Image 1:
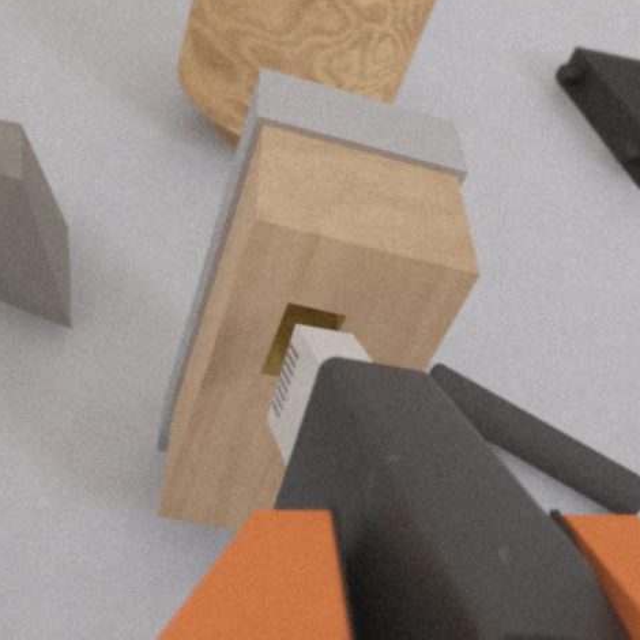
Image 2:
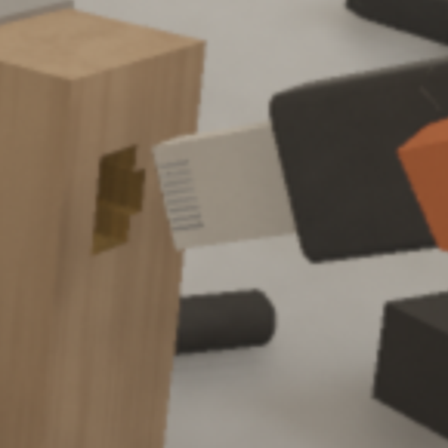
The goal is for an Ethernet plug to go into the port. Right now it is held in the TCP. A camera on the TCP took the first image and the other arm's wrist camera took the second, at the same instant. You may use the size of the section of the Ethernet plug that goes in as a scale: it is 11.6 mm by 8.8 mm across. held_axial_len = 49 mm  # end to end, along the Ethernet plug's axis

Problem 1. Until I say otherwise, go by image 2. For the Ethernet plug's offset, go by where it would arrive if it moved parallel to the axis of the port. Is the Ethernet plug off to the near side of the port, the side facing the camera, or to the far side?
near

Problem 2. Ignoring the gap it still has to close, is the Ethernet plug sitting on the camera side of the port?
Yes

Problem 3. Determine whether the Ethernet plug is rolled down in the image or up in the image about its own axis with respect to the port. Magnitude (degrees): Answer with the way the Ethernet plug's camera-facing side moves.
Up, 2°

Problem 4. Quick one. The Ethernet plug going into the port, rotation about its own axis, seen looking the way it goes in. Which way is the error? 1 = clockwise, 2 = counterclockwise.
1

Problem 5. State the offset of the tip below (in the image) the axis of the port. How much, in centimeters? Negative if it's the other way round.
-0.28

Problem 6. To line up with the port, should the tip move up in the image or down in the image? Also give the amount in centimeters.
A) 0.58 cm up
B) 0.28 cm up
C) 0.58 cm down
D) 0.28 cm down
D

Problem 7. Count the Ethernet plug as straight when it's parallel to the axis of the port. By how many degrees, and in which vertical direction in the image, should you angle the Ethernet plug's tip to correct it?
24° up

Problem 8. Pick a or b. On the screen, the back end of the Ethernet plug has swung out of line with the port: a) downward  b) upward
b
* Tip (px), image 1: (308, 376)
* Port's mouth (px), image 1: (302, 345)
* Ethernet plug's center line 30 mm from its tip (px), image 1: (405, 546)
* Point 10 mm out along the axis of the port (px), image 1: (301, 408)
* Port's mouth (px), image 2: (114, 200)
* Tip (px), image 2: (175, 193)
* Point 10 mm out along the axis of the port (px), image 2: (190, 224)
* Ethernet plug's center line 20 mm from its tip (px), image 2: (351, 165)
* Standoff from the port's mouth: 0.79 cm
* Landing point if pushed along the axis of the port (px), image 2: (115, 175)
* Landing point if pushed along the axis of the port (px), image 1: (308, 326)
